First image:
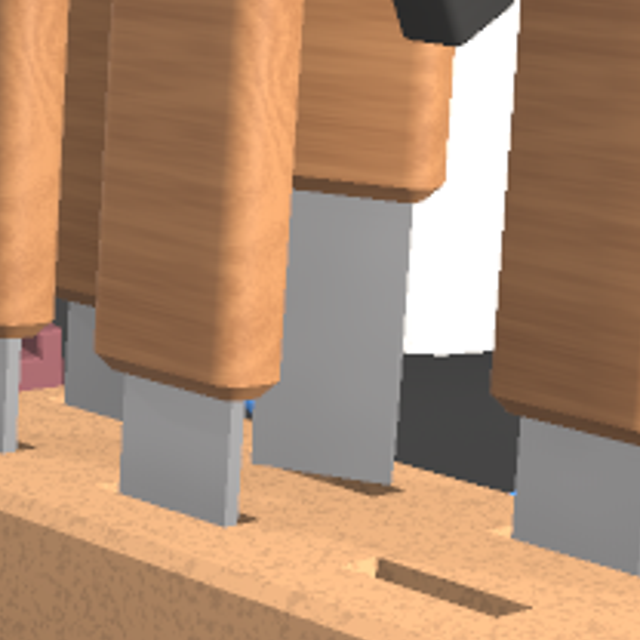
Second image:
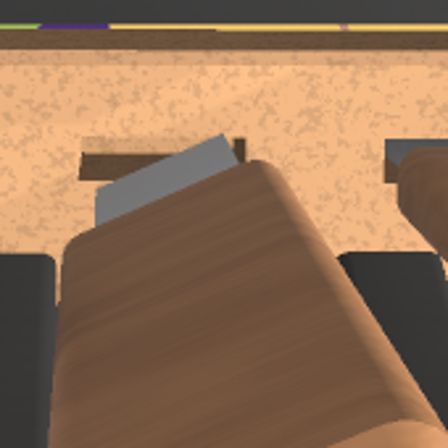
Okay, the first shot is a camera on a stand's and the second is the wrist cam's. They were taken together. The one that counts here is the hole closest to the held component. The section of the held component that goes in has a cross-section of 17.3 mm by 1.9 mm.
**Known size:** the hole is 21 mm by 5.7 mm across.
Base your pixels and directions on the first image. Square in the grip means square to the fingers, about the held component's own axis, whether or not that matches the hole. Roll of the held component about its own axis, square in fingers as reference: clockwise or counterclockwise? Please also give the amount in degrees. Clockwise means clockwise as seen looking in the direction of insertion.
24° counterclockwise

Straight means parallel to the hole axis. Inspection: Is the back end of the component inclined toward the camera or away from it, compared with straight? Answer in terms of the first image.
The back end is inclined 2° toward the camera.

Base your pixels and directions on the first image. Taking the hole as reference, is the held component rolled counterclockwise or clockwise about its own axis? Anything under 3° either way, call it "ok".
counterclockwise
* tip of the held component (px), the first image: (321,473)
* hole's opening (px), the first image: (325,474)
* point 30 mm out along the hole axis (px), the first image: (342,221)
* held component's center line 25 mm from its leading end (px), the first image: (334,264)
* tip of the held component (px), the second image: (160,164)
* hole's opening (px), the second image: (161,159)
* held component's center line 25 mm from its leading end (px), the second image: (172,213)
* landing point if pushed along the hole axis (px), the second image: (160,164)
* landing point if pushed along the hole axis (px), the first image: (320,474)
